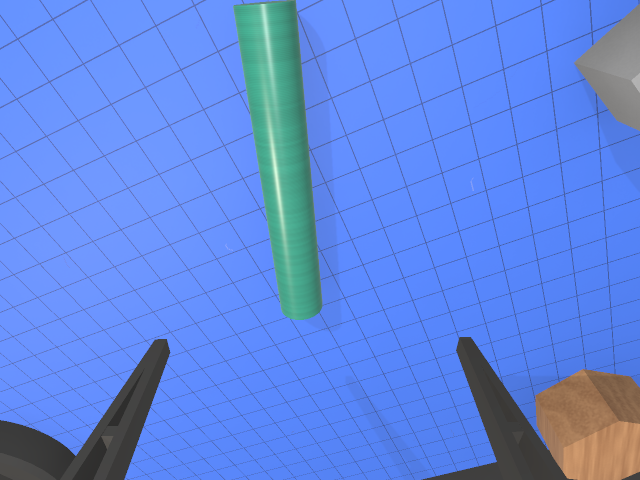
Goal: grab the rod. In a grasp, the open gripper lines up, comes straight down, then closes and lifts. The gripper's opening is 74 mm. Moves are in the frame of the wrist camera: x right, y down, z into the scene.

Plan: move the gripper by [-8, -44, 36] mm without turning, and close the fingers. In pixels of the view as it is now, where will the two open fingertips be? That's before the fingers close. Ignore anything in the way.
[183, 190] and [398, 190]

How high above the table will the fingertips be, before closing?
18 mm

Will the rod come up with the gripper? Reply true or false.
false

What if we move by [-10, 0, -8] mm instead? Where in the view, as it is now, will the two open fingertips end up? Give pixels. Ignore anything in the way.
[112, 354] and [425, 352]

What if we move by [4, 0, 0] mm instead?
[185, 345] and [474, 343]

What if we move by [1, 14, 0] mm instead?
[170, 402] and [459, 399]

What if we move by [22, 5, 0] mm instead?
[253, 365] and [541, 363]

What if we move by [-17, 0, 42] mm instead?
[164, 315] and [372, 314]

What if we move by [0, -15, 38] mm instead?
[208, 274] and [421, 273]

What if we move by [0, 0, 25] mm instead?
[197, 325] and [431, 323]

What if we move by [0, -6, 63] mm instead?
[225, 292] and [406, 291]
